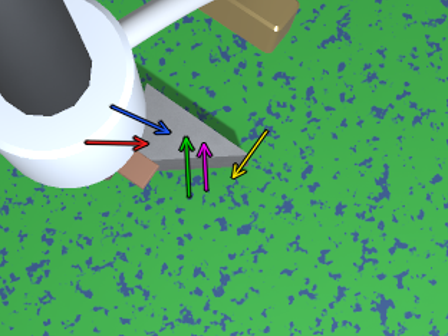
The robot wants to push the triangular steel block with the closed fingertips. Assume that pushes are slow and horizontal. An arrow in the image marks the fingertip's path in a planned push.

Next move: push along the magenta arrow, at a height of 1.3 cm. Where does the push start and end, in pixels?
From [206, 189] to [203, 144]

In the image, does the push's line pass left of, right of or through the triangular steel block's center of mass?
Right of it

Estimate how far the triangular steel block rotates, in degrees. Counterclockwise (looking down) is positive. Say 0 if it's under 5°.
30
